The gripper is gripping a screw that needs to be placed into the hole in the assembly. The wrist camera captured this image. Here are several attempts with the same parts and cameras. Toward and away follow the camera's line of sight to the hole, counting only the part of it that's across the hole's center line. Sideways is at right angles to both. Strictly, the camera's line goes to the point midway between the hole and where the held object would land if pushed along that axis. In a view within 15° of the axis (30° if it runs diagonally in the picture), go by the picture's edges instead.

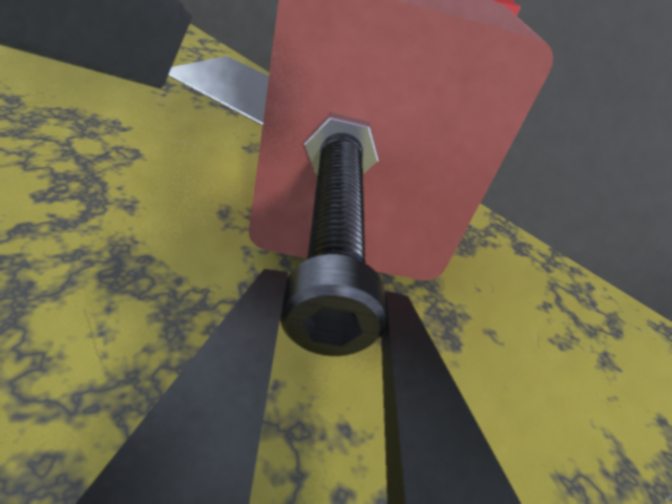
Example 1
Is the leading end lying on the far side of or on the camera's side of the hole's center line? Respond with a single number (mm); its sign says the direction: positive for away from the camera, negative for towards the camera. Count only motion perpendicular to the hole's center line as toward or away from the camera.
0.0

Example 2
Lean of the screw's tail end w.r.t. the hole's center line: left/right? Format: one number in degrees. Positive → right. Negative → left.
0

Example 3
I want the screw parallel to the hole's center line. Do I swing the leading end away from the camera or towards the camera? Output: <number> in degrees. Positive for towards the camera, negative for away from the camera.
0

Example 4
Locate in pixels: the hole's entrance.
[341, 153]

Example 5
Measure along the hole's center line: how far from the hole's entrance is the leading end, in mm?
2.2 mm

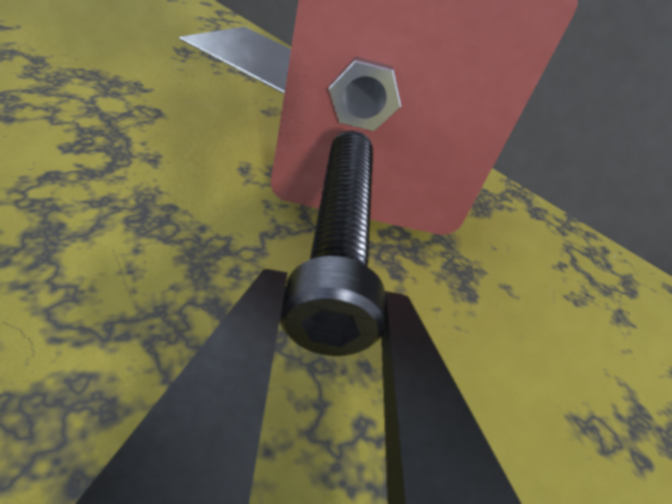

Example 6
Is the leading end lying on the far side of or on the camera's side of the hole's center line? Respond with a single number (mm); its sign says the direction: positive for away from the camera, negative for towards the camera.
11.3

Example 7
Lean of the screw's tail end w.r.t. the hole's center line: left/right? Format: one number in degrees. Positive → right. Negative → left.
-2

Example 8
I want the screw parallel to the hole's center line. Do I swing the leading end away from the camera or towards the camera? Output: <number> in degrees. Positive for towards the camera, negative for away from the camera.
-1

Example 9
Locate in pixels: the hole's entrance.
[365, 98]

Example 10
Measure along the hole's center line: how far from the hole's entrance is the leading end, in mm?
19.1 mm

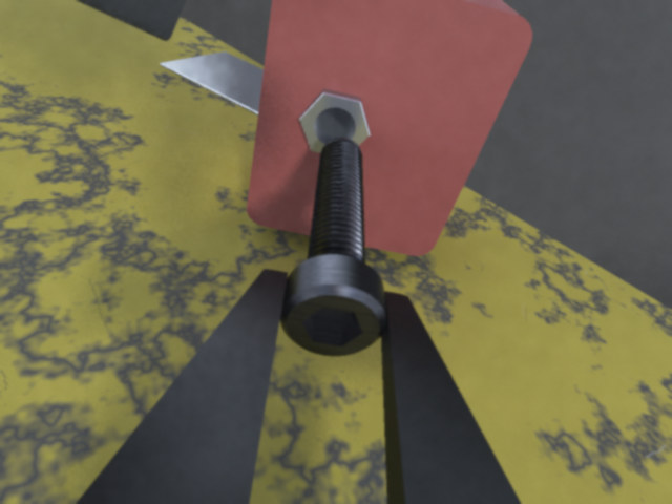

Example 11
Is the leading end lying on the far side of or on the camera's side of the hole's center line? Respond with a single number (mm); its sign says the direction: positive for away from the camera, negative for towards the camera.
3.5

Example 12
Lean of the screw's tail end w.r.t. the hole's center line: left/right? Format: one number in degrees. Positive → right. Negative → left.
0

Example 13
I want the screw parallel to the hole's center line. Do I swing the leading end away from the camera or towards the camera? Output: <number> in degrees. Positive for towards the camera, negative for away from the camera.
-1

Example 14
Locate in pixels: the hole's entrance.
[334, 127]

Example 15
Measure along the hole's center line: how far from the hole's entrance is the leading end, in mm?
16.7 mm

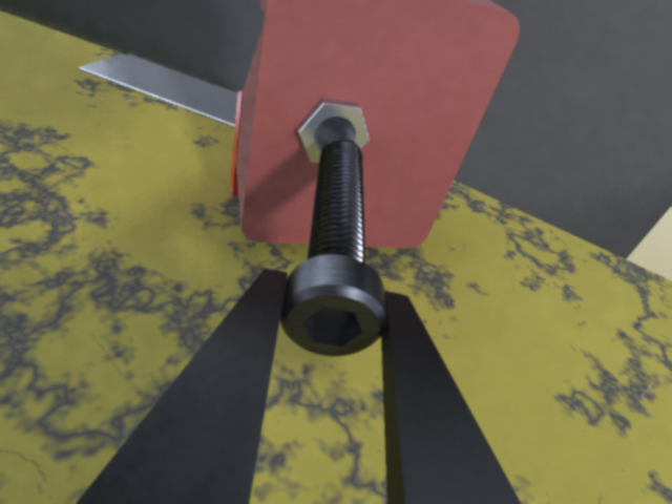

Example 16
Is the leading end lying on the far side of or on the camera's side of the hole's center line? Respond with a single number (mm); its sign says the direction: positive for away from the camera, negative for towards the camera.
2.4

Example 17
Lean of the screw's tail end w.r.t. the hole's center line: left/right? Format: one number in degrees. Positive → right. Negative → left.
-12

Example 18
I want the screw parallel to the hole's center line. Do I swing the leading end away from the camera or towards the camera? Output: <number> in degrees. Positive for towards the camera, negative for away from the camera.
7

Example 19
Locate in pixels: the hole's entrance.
[335, 136]

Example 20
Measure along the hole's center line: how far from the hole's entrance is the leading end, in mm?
10.5 mm
